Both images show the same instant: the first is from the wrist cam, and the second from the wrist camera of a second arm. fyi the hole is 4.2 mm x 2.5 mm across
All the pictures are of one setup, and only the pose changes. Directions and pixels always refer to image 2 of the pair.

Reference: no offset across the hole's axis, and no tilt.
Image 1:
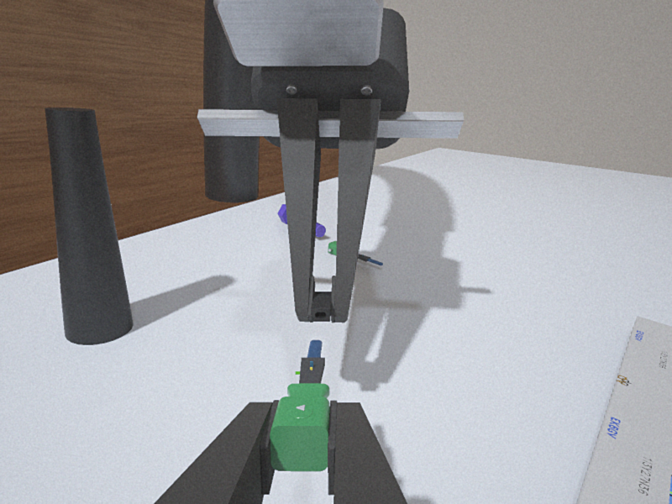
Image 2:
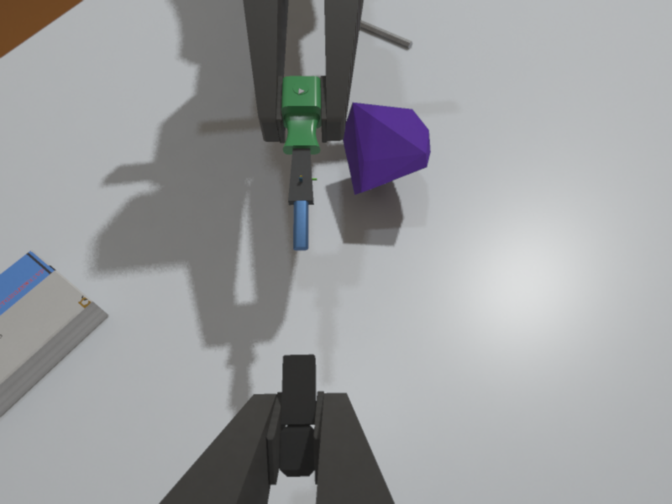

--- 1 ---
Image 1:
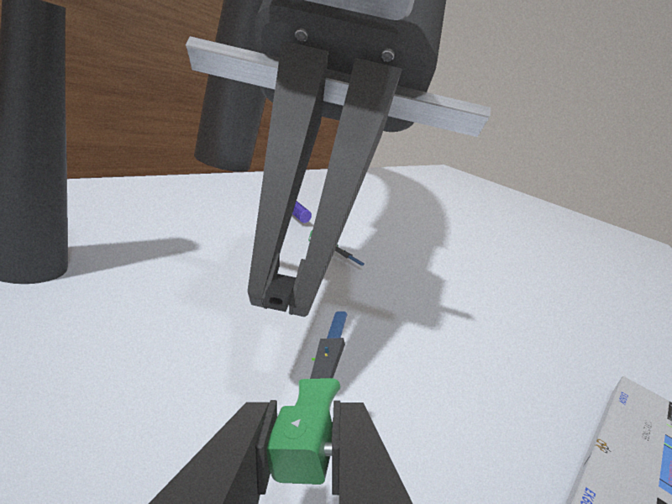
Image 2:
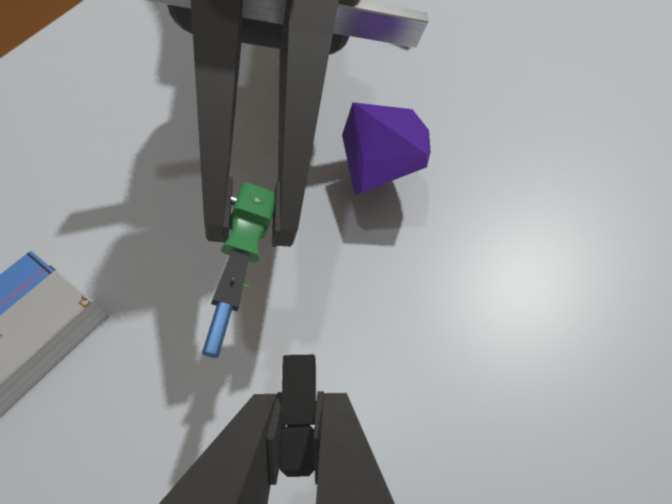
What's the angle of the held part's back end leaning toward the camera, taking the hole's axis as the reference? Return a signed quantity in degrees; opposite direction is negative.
-16
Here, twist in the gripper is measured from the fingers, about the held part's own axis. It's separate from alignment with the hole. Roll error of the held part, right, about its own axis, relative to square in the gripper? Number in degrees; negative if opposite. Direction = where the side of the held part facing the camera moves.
11
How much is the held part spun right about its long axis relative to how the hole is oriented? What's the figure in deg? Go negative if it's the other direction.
21

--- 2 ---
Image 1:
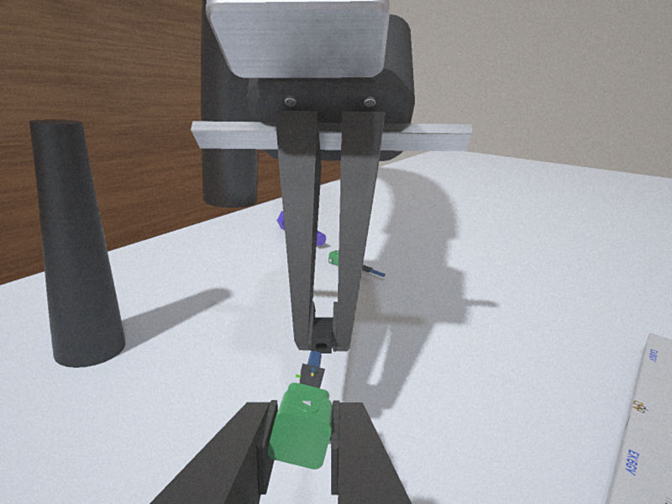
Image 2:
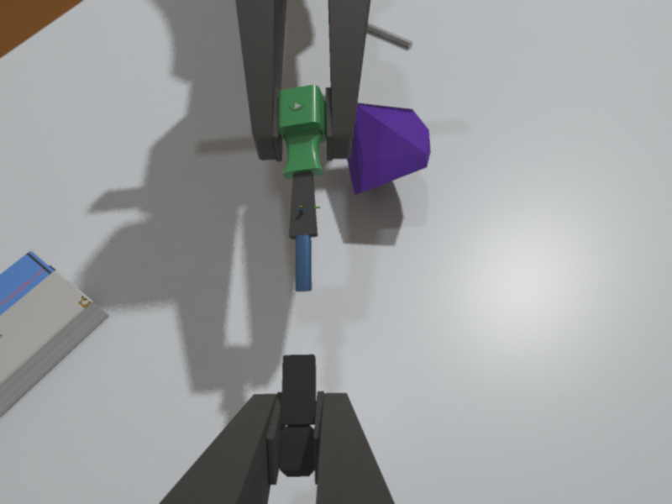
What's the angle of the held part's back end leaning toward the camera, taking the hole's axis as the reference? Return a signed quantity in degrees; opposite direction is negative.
6
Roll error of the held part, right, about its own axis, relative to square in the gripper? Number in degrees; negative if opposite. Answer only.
-14
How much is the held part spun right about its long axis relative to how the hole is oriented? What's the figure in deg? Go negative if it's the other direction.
-14
